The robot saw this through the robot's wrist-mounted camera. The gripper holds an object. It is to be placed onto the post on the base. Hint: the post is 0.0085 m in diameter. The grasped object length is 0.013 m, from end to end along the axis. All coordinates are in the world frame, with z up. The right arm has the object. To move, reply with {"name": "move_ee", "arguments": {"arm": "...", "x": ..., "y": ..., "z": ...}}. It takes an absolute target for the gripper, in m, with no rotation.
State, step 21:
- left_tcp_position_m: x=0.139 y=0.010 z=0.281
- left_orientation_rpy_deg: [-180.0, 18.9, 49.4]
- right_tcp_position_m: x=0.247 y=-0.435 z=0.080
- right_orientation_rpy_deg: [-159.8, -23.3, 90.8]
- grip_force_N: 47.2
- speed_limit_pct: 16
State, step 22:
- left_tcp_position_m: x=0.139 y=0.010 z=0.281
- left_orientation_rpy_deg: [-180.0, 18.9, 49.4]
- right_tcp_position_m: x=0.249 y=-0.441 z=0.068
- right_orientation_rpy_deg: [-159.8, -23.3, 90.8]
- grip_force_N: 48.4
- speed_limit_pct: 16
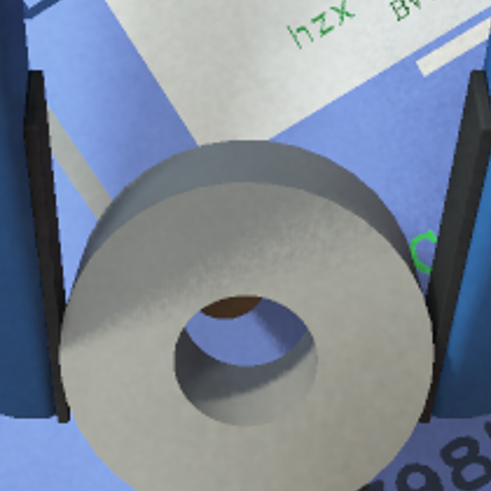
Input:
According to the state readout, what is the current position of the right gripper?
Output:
x=0.249 y=-0.441 z=0.068

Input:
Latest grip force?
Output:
48.4 N
